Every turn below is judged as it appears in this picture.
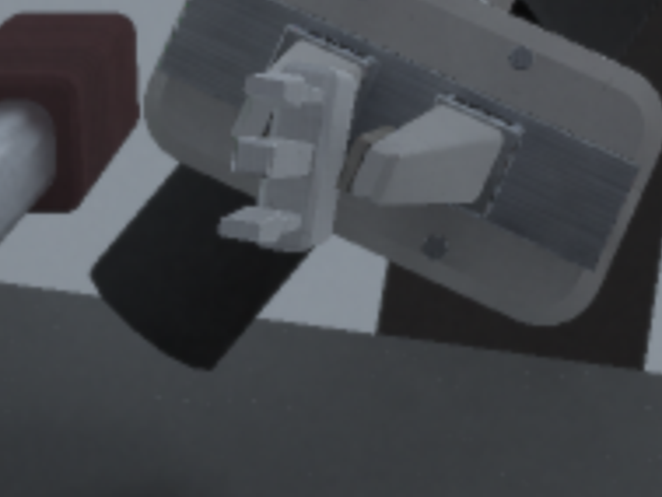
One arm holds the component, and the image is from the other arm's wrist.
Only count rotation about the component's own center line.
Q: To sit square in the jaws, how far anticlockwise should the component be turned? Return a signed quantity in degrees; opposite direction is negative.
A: -15
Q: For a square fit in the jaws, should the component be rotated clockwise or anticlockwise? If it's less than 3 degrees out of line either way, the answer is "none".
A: clockwise
